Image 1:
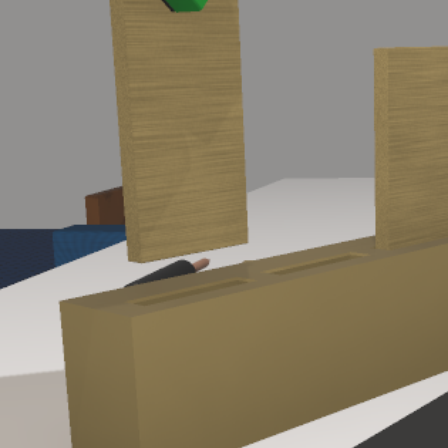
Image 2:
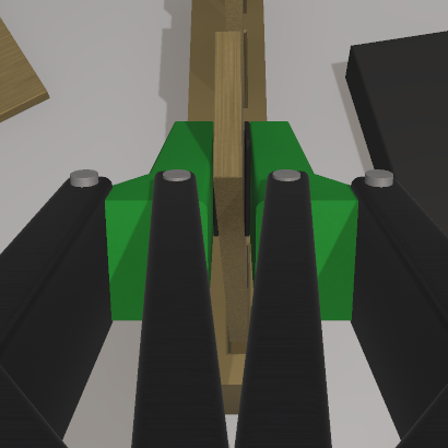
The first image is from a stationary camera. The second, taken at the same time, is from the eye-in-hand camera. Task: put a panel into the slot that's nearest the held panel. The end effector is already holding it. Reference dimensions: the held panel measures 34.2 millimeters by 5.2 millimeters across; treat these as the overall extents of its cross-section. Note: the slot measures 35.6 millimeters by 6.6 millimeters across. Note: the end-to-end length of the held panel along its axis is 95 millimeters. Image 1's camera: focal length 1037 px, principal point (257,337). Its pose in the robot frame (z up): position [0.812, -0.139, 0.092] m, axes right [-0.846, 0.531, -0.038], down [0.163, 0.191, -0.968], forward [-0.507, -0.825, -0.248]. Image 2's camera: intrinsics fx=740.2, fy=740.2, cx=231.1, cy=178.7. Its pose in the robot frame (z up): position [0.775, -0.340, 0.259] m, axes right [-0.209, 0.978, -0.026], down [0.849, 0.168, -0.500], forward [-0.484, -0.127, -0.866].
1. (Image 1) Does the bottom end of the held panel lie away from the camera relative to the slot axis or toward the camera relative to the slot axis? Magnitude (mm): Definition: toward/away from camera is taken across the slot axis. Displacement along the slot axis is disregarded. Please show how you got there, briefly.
Image 1: bottom at (190,252), slot at (193,290)
Image 2: bottom at (238,286), slot at (238,296)
Let g be the gap along the axis, d the offset away from image 1's camera, and s the offset to the right in image 1
s ≈ -0.2 mm
In image 1 it looks 9.4 mm out along the axis: 0.98 g + 0.2 d = 9.4
In image 2 it looks 0.2 mm across the axis (right is positive): -0.74 d + 0.68 s = 0.2
Solving: g = 9.7 mm, d = -0.5 mm
Final answer: toward, 0.5 mm
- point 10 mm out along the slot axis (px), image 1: (191,250)
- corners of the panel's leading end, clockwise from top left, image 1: (128,261), (234,241), (248,243), (141,263)
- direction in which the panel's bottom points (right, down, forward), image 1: [0.04, 0.97, 0.25]
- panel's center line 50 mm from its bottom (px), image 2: (233,209)
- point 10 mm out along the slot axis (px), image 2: (237,284)
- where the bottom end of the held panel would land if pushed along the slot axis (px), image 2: (239,297)
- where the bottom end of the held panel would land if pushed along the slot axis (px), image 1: (192,291)
